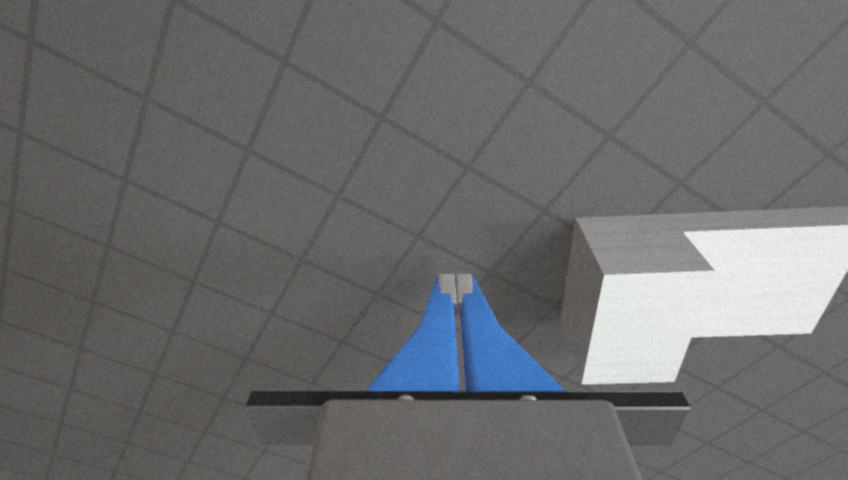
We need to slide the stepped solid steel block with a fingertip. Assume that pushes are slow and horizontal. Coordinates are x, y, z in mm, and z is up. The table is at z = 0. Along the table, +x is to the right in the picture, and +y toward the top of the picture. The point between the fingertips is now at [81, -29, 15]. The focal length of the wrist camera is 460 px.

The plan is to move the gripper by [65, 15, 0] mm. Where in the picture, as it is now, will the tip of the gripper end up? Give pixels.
[622, 253]

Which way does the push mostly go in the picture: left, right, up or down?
right

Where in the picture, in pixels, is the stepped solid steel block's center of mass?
[673, 289]

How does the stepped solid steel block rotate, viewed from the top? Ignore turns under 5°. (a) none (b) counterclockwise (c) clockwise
c
